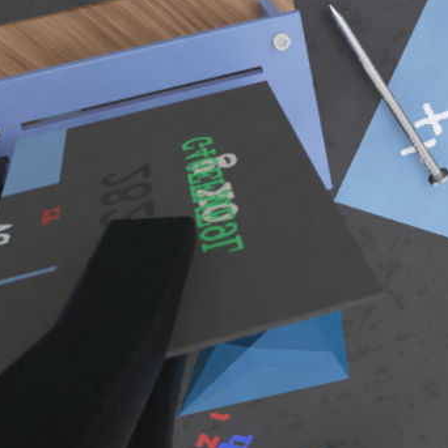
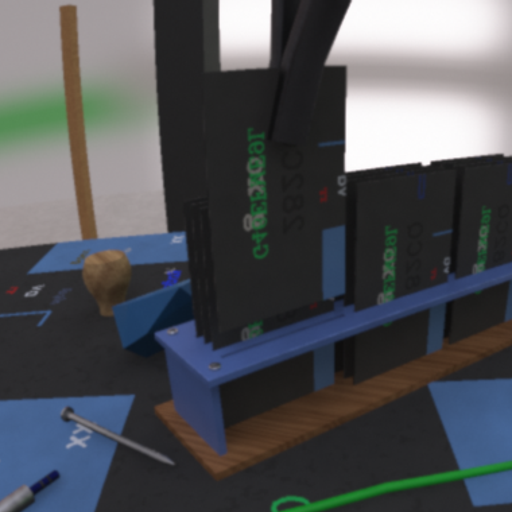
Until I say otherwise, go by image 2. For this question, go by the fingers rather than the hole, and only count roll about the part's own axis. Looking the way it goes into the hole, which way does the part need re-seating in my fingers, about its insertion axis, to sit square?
Clockwise
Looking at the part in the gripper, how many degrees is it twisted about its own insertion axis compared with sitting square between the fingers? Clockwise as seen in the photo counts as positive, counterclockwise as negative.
-6°
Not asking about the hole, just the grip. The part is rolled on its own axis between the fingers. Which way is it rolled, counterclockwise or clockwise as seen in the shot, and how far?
Counterclockwise, 6°
